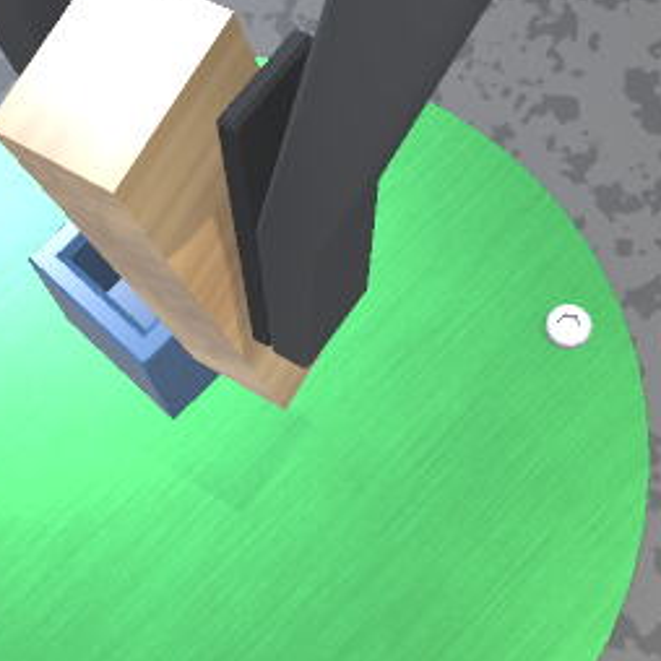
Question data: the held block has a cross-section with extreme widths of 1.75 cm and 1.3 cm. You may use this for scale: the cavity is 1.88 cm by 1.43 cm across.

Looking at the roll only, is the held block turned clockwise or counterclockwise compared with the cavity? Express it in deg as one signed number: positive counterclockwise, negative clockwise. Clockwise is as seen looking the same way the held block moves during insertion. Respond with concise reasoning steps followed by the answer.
Across its tip, its midline runs from (240, 384) to (317, 261)
Matched to the cavity, that would run from (228, 376) to (328, 268)
So it's rolled about 12° counterclockwise
Answer: 12

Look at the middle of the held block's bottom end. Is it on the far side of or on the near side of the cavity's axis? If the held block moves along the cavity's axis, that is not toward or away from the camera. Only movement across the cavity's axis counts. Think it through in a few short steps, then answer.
Tip at (278, 322), cavity at (159, 238)
Gap along the axis ≈ 2.9 mm
Pushed straight in, it lands at (281, 331)
Its miss has a component of 130.0 px to the near side
Scale that way ≈ 7.43 px/mm
Offset = 130.0 / 7.43 = 17.5 mm
Answer: Near side

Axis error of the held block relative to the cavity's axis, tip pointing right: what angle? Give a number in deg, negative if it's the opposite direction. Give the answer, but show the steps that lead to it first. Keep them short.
Tip at (278, 322)
50 mm back along its center line: (156, 140)
If it were straight, that would be at (216, 113)
The difference has a component of 65.3 px left
At about 11.46 px/mm, that's 65.3 / 11.46 = 5.7 mm
Its rear end leans asin(5.7 / 50) = 7° that way, so its tip points right
Answer: 7
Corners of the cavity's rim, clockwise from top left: (67, 255), (173, 154), (251, 221), (144, 326)
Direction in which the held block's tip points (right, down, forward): [0.23, 0.35, 0.91]
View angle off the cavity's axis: 27°
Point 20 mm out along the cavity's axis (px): (126, 164)
